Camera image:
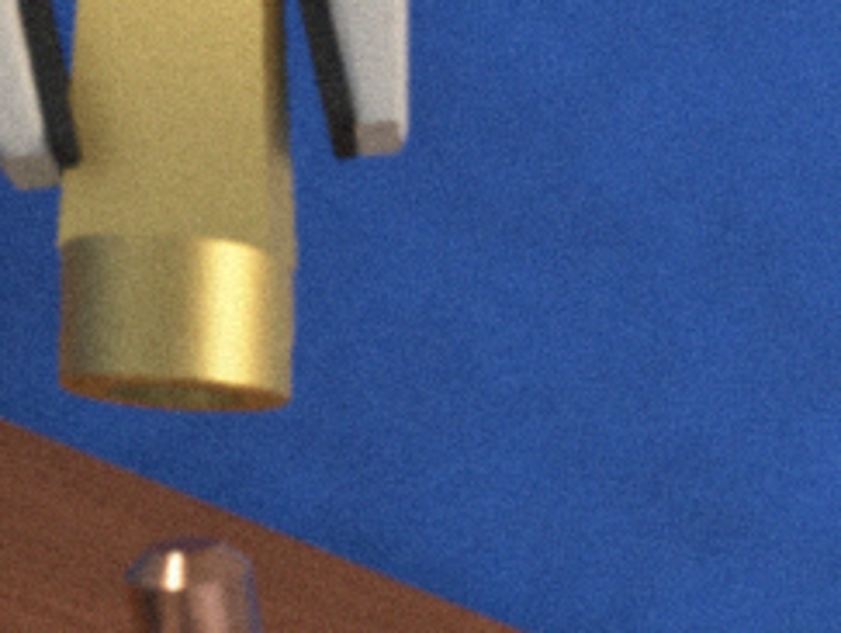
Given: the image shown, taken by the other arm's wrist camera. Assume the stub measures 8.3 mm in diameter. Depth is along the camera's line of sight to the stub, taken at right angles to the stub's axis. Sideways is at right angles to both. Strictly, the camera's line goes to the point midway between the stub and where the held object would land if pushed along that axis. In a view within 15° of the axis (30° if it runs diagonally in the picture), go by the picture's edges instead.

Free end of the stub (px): (184, 545)
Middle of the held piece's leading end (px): (177, 396)
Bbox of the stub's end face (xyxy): [148, 535, 219, 555]
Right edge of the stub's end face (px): (219, 541)
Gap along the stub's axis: 11.0 mm
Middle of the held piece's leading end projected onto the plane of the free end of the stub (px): (201, 547)
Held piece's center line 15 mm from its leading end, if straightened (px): (141, 173)
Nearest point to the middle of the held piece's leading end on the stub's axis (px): (159, 394)
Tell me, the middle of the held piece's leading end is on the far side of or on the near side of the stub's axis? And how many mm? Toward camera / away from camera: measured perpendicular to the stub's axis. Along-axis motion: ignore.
1.1 mm to the near side
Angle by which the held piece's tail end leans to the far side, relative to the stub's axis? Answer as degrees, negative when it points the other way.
21
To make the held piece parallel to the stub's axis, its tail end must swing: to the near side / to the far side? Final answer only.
Near side
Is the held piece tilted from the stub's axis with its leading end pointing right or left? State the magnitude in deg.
9 degrees left
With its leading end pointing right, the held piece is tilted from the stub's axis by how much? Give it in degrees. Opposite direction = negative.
-9
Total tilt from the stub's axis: 23 degrees
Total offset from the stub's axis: 1.5 mm
